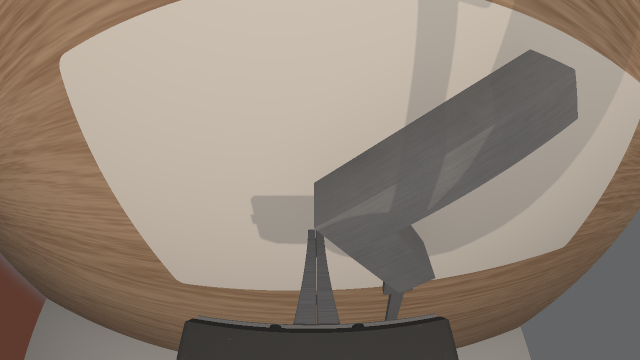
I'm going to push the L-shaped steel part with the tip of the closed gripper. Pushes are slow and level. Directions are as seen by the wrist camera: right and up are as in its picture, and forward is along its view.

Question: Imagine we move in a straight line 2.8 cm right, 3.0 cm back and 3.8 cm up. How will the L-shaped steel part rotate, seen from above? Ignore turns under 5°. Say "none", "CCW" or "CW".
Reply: CW

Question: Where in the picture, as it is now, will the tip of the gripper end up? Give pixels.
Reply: (372, 167)

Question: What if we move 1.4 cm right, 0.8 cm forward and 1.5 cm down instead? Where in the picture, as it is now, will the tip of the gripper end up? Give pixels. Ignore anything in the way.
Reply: (337, 252)
